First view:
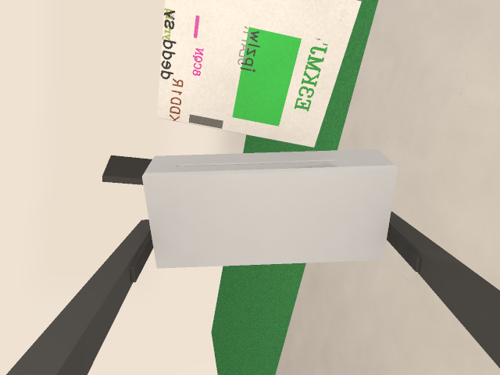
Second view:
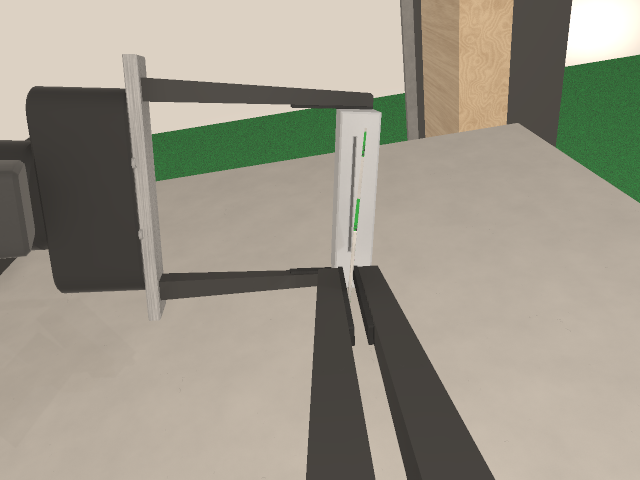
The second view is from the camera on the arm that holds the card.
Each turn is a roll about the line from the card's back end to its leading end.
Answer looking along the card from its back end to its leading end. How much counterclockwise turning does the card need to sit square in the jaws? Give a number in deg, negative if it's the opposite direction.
5
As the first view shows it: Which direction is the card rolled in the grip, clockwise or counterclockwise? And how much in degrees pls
5° clockwise
